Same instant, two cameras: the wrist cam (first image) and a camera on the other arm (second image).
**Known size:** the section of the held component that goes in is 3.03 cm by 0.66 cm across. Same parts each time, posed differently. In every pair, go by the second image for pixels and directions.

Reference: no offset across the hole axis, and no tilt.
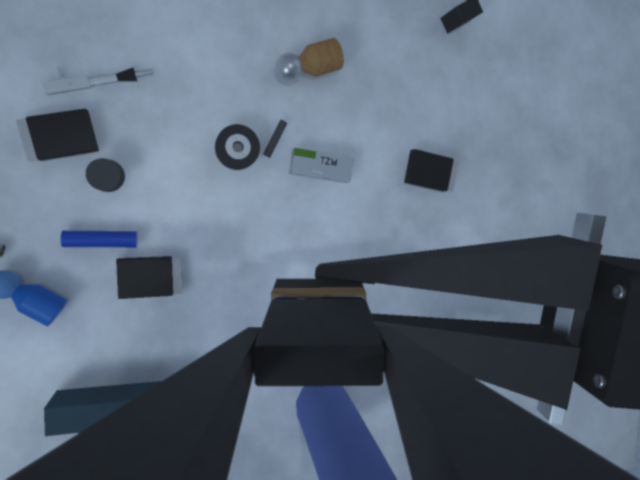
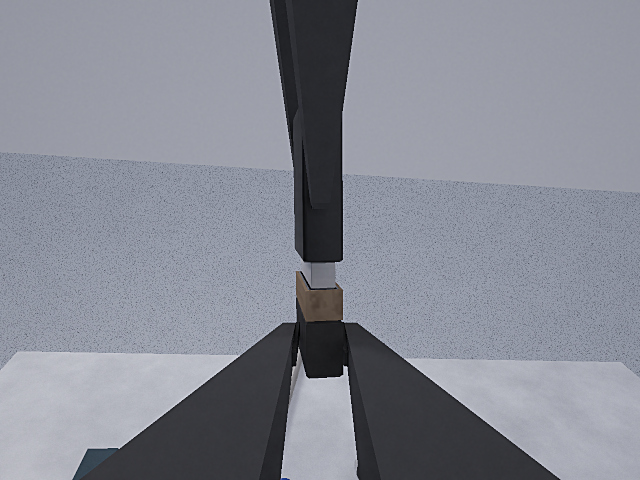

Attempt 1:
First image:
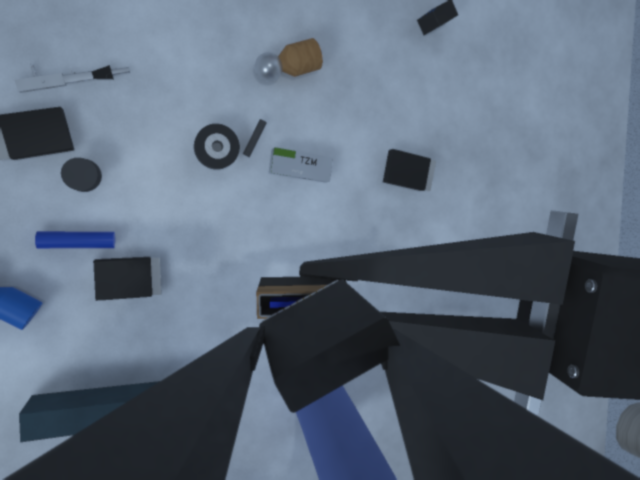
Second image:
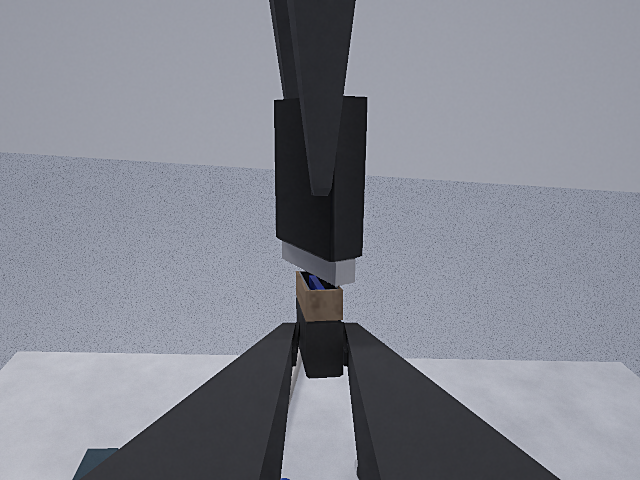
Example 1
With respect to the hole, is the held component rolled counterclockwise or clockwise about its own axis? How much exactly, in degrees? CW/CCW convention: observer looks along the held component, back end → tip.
25.6 degrees counterclockwise
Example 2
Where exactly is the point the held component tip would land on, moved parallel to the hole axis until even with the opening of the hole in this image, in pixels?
(315, 279)
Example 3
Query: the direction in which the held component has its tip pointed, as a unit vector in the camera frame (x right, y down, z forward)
[-0.01, 0.97, 0.25]
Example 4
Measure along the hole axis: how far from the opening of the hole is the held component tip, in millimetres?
2.8 mm

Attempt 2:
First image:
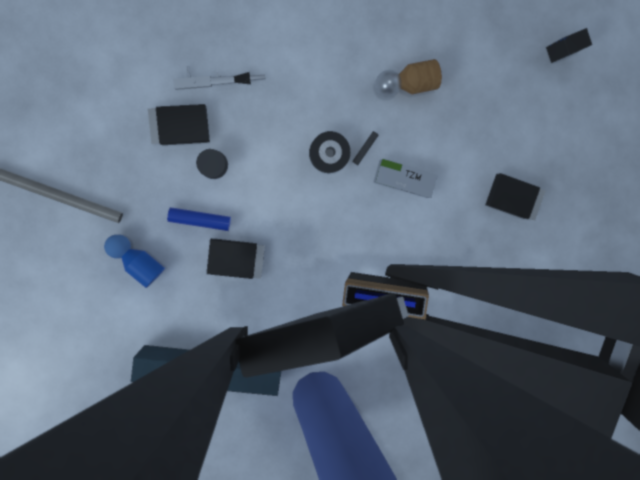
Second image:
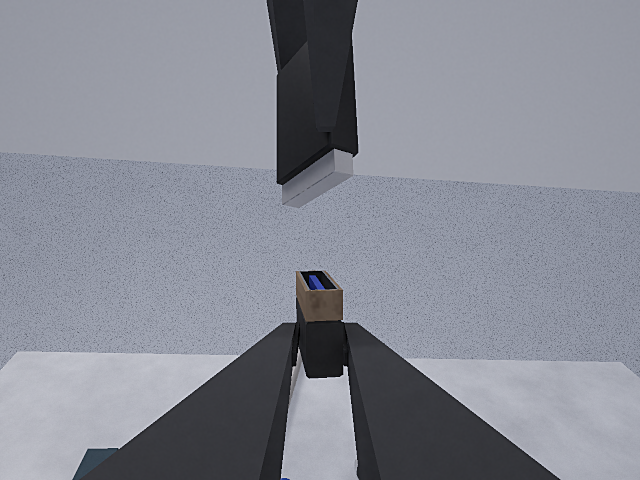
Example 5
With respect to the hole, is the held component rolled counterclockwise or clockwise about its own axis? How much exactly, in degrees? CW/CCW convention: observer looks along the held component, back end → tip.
26.4 degrees counterclockwise
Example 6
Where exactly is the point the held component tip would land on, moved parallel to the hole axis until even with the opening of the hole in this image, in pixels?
(316, 276)
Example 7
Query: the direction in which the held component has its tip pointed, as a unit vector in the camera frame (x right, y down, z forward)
[0.03, 0.96, -0.28]
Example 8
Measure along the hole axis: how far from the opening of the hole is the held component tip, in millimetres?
26.3 mm

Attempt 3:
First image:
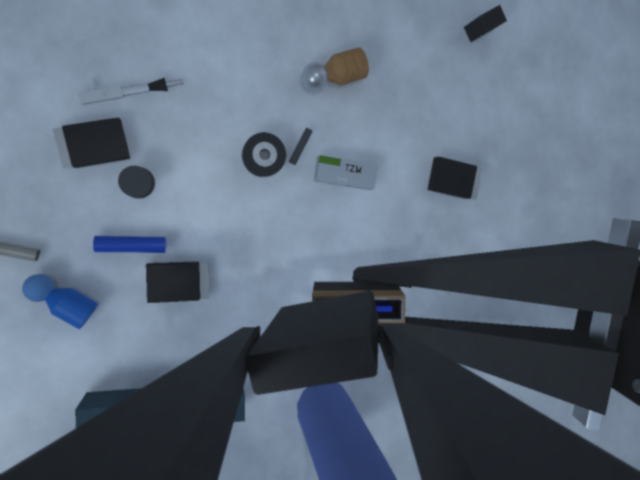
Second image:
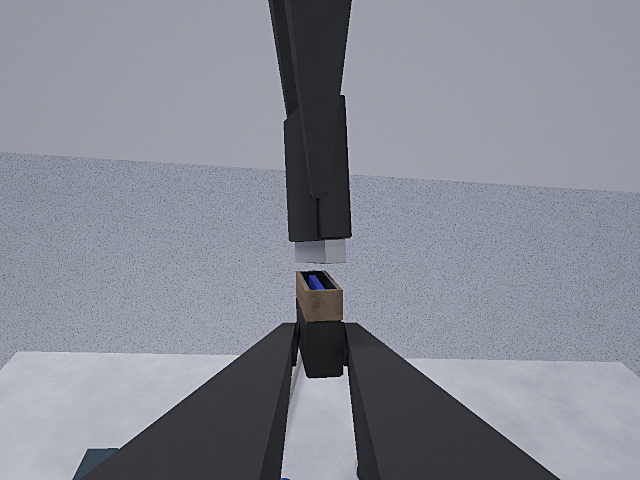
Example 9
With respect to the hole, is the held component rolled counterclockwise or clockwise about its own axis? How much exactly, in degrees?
12.6 degrees counterclockwise
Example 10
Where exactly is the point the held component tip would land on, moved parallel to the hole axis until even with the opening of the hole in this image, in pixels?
(318, 273)
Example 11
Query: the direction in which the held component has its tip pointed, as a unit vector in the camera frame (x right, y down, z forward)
[0.05, 1.00, -0.01]
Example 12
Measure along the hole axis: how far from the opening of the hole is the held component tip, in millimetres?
3.7 mm
